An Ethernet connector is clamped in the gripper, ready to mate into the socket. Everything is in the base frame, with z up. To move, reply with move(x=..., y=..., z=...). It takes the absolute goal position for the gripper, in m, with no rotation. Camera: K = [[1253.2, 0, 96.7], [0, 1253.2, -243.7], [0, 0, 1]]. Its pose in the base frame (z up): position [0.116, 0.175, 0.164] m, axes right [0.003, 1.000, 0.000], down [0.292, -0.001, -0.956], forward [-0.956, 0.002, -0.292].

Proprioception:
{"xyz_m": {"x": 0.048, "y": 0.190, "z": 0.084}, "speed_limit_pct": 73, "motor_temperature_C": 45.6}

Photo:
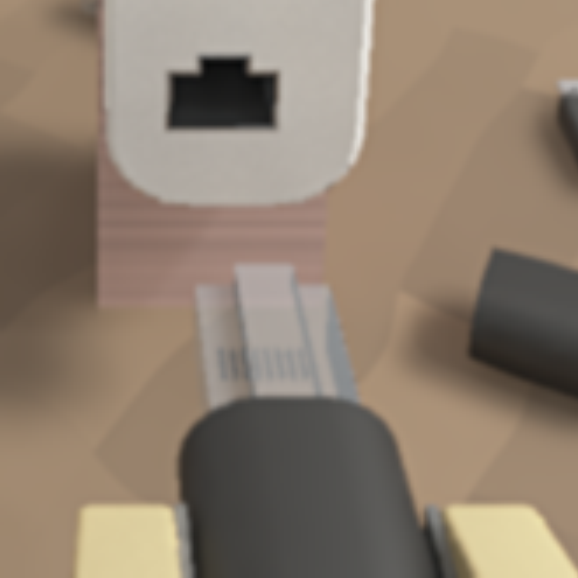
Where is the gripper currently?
{"x": 0.048, "y": 0.190, "z": 0.084}
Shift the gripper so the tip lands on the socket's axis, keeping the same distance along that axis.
move(x=0.048, y=0.190, z=0.084)
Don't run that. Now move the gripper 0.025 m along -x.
move(x=0.023, y=0.190, z=0.084)
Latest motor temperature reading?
45.6 C
